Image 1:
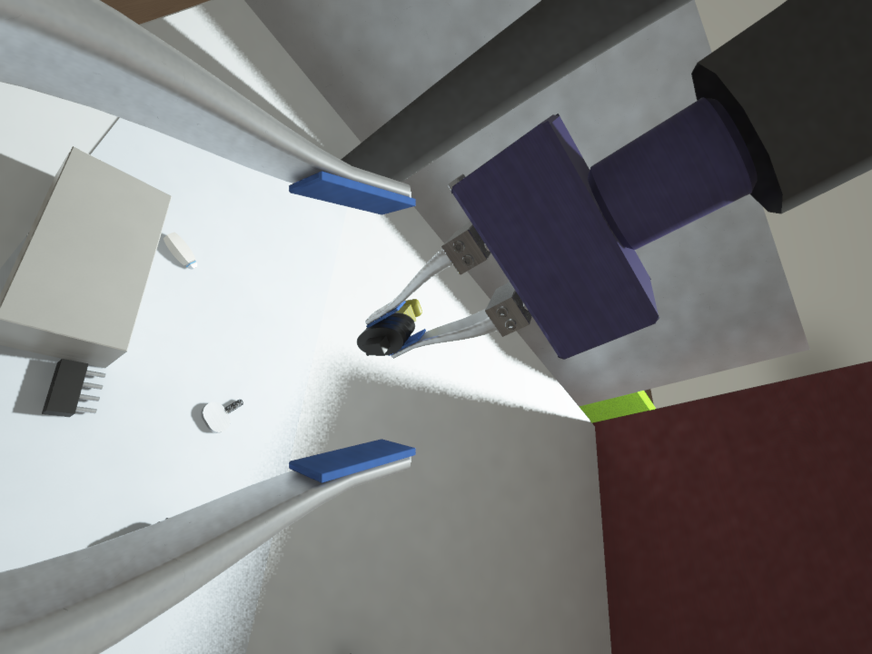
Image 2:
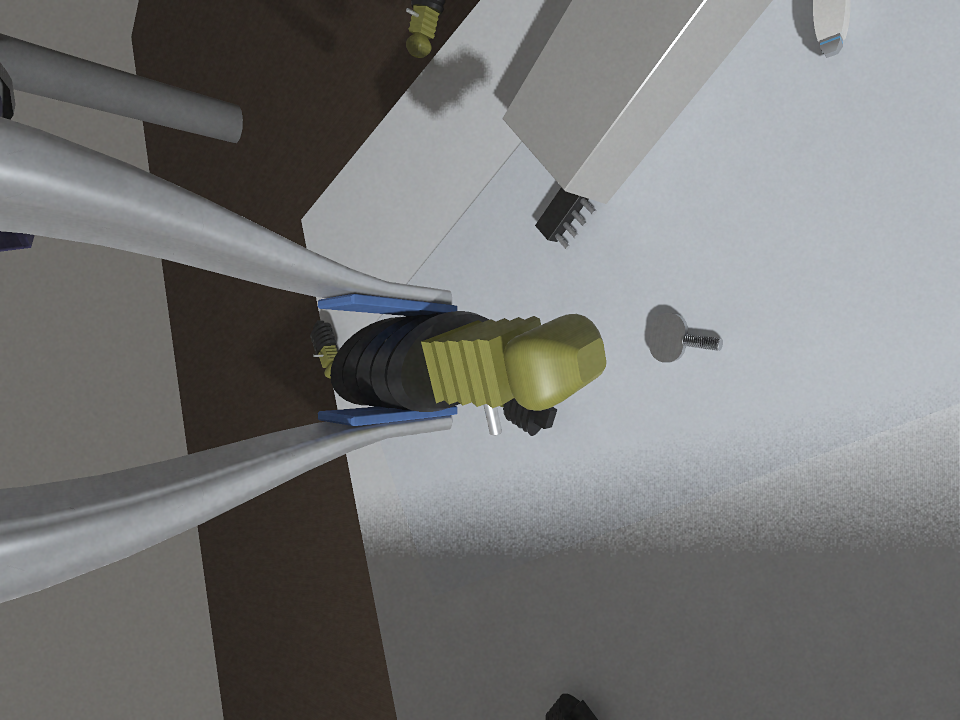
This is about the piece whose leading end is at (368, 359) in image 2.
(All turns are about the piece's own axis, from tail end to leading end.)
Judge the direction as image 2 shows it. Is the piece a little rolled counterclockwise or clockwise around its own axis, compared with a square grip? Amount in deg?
18° counterclockwise
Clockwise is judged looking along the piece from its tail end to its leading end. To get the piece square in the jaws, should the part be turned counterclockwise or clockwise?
Clockwise
